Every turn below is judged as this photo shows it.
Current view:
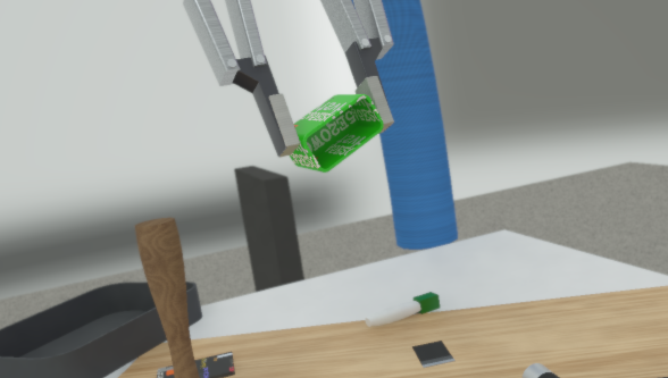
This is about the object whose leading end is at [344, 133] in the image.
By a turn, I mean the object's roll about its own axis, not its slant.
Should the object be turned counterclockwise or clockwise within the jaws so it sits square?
clockwise

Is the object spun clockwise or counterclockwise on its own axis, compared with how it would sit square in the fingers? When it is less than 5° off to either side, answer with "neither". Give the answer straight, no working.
counterclockwise
